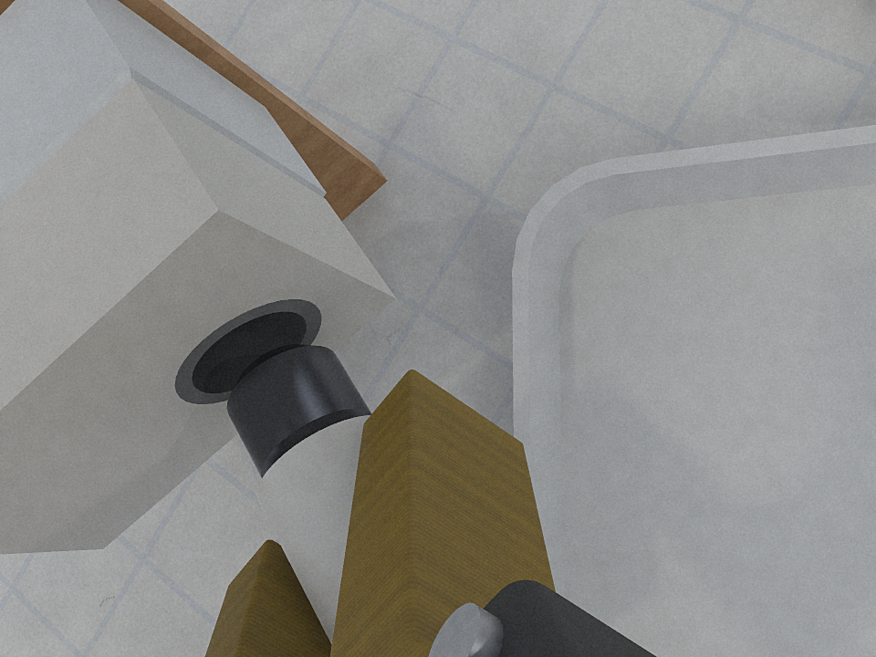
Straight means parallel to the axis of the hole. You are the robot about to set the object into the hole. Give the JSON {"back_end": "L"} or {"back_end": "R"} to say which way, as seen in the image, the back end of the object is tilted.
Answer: {"back_end": "L"}

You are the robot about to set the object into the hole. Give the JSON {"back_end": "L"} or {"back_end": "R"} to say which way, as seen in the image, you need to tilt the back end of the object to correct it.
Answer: {"back_end": "R"}

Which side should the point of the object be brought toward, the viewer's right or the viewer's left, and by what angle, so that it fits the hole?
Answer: The viewer's left, 2.3°

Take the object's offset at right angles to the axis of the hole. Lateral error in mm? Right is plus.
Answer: 1.4 mm

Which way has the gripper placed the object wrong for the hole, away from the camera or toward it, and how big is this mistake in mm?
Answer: Away from the camera, 3.8 mm.

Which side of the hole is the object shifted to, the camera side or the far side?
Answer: The far side, 3.8 mm.

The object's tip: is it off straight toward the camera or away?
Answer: Away, by 5.1°.

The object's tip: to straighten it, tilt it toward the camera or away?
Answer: Toward, by 5.1°.

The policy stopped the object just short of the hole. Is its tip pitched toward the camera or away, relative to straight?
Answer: Its tip is pitched away from the camera.
